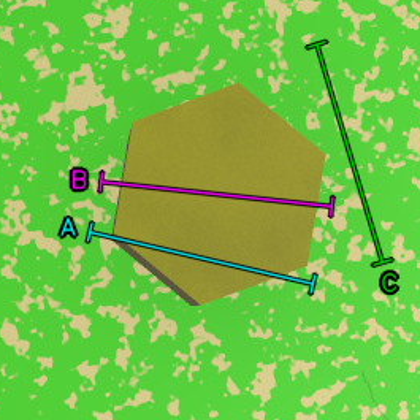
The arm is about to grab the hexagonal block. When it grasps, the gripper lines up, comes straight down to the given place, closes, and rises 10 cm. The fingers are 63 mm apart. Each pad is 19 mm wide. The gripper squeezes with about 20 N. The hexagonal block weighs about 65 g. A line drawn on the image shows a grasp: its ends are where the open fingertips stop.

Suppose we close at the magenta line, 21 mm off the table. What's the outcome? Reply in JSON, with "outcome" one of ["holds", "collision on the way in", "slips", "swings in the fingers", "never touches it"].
{"outcome": "holds"}
